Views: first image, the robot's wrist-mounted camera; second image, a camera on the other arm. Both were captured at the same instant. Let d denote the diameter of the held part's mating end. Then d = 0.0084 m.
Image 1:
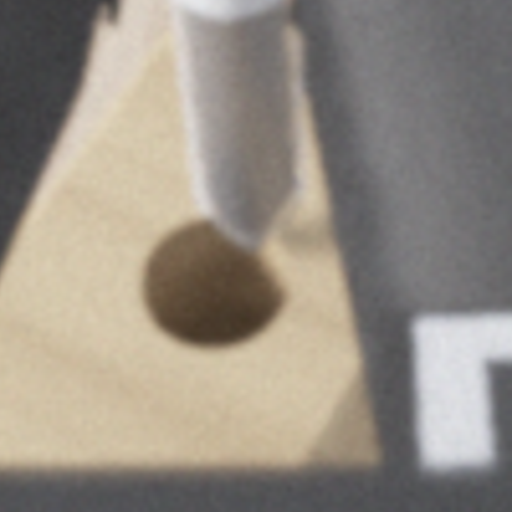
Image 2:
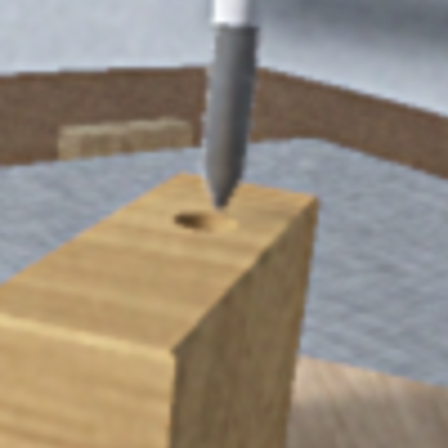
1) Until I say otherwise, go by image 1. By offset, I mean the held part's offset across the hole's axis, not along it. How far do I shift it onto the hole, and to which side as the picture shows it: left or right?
3.5 mm to the left

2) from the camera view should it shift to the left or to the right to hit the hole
to the left

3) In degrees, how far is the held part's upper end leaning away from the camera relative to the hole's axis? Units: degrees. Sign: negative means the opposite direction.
1

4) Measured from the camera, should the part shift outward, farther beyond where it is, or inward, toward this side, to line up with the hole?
Inward
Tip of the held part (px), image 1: (255, 238)
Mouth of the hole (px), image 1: (215, 281)
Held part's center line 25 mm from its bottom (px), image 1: (238, 47)
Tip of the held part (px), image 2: (219, 212)
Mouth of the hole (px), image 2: (205, 222)
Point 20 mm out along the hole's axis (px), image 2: (216, 110)
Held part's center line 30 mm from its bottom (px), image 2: (236, 45)
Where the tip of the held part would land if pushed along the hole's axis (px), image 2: (218, 217)
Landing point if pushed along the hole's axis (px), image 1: (256, 245)
